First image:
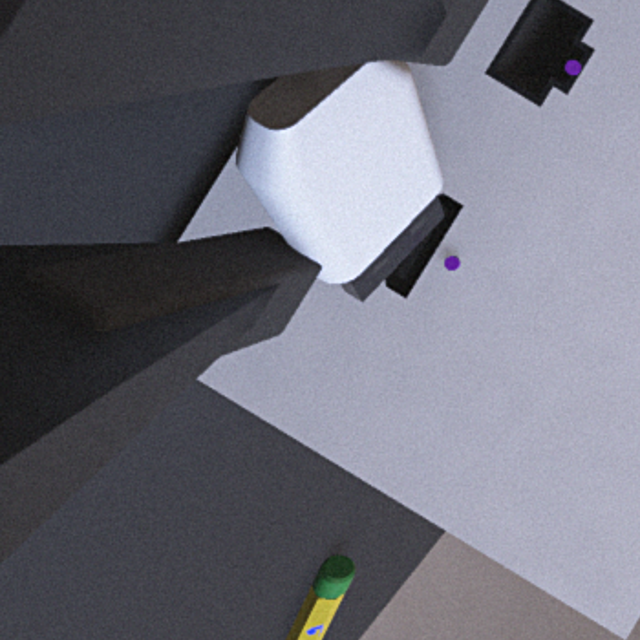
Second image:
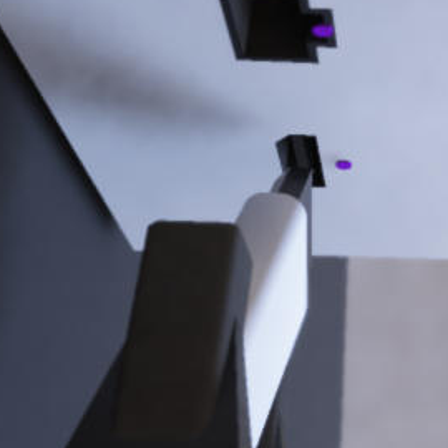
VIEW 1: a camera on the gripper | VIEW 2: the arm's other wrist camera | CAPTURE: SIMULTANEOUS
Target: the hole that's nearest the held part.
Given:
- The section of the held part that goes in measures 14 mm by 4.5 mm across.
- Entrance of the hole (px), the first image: (418, 242)
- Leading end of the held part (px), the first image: (390, 249)
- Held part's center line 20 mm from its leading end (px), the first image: (356, 175)
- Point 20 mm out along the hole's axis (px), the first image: (333, 264)
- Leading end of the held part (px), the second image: (294, 215)
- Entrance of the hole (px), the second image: (300, 161)
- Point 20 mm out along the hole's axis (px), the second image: (282, 314)
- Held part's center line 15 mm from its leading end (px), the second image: (263, 286)
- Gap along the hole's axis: 7 mm
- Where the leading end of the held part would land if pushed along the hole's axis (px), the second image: (300, 161)
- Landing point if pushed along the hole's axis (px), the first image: (418, 242)
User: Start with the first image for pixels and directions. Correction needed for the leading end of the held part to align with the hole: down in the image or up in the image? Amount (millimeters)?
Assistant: 0 mm
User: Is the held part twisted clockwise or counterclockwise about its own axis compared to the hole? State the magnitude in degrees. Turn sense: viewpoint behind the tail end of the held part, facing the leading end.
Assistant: 0.0°
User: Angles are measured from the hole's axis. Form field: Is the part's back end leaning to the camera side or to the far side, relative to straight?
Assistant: The back end leans 23.2° to the camera side.
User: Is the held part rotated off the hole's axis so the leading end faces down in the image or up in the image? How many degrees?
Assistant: 26.1° down
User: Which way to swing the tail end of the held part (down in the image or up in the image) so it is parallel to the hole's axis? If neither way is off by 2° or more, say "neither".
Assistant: Down
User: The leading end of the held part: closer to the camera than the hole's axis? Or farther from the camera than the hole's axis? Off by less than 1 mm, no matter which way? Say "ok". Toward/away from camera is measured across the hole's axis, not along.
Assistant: ok
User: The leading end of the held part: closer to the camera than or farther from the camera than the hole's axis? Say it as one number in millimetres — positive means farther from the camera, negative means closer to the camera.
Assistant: 0
